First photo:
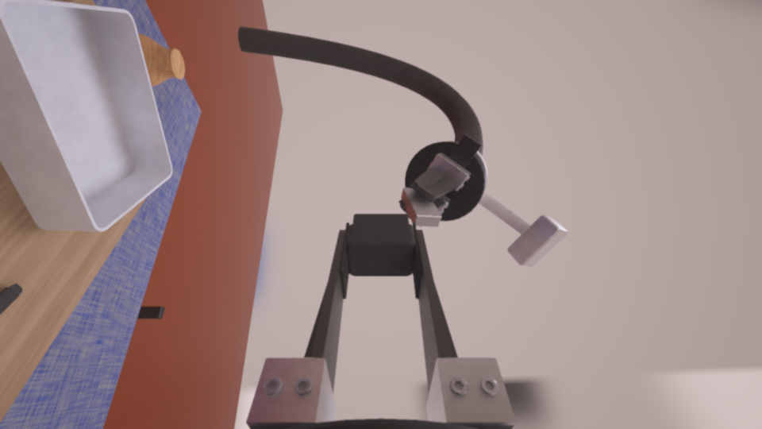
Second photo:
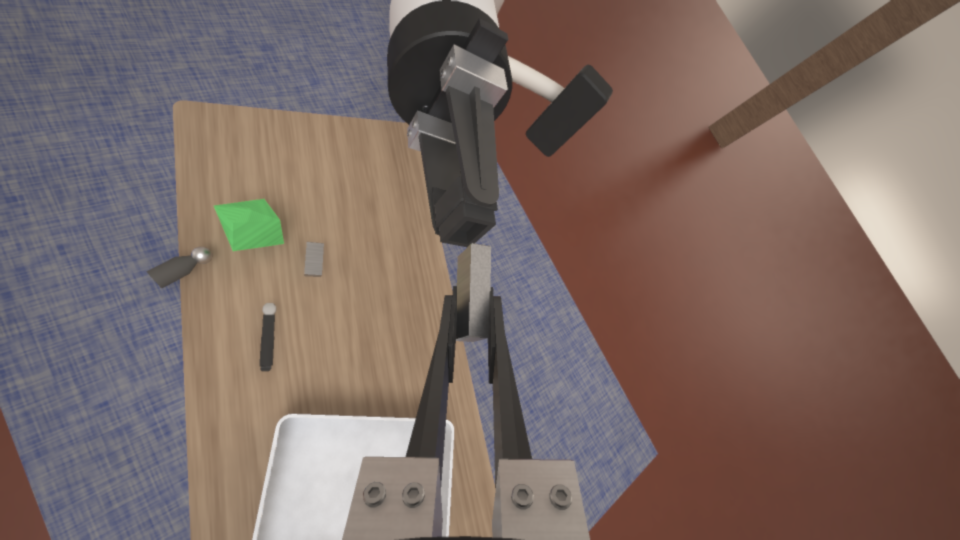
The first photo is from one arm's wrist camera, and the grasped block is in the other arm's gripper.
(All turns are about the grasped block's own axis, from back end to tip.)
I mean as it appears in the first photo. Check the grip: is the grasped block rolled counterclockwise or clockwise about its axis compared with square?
Counterclockwise

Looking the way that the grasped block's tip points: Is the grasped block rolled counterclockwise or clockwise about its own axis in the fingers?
Clockwise

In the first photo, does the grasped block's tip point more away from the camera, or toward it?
Toward

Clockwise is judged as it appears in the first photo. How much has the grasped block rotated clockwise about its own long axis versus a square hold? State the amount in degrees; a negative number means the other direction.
-20.0

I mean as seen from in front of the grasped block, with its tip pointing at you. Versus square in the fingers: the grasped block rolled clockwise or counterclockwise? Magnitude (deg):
20.0° counterclockwise
